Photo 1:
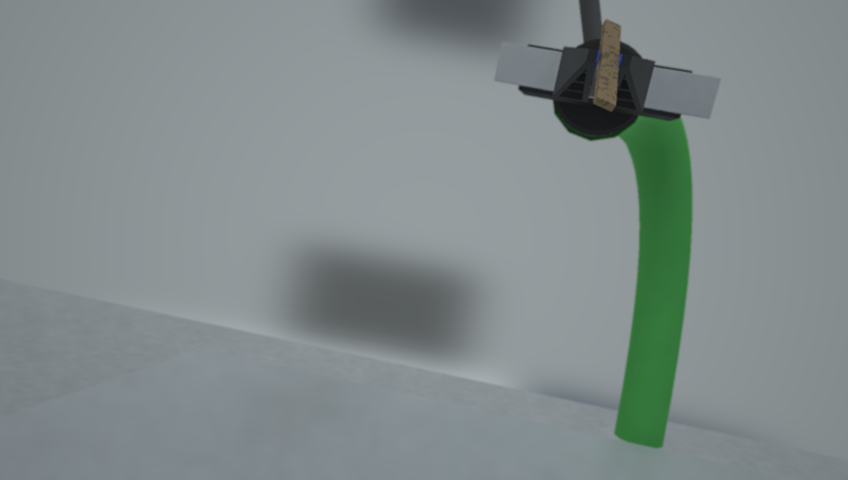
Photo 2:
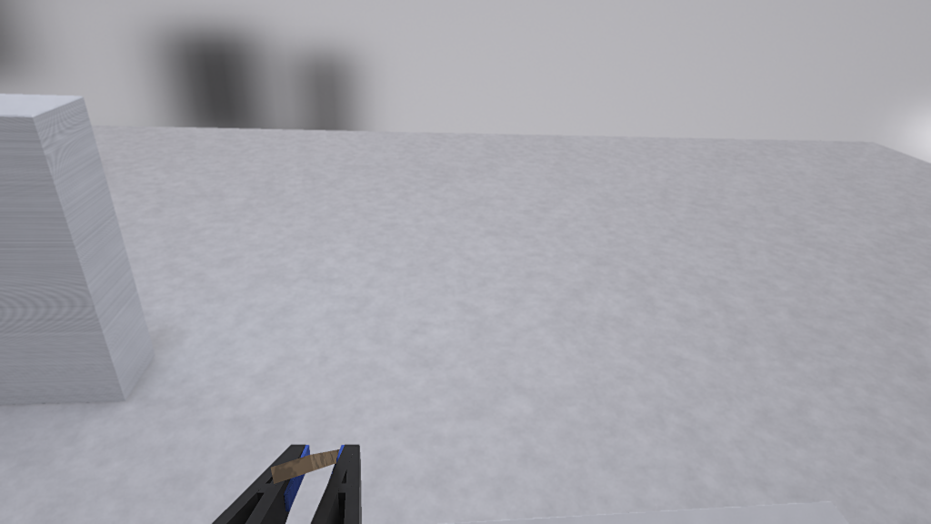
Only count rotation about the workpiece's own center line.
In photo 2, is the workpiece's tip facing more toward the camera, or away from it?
away
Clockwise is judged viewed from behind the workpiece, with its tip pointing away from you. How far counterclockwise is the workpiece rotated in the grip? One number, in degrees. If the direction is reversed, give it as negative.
18
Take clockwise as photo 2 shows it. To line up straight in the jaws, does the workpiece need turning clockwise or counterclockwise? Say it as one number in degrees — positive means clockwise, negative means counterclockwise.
18
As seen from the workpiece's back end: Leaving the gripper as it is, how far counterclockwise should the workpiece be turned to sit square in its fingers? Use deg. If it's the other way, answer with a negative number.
-18
